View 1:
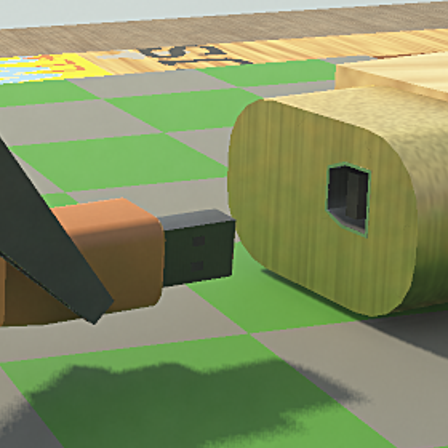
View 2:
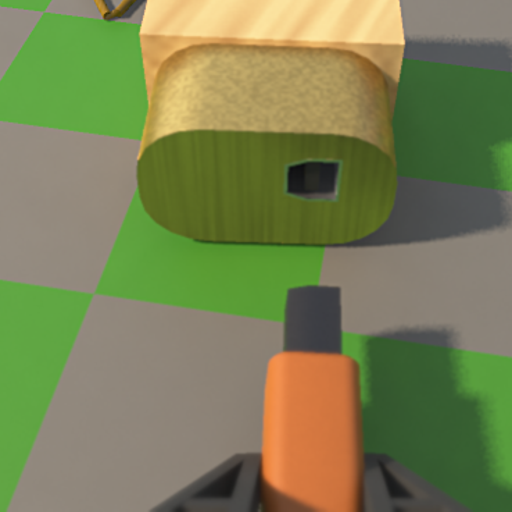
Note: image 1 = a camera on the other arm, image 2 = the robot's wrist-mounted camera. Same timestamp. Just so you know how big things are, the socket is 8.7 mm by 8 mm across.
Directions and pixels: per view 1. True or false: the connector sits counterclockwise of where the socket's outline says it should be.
False.
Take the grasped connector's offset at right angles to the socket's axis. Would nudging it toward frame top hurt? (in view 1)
No
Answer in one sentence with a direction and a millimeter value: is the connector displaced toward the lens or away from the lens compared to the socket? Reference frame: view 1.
It is displaced 1.1 mm away from the lens.
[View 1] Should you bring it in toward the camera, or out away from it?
In toward the camera
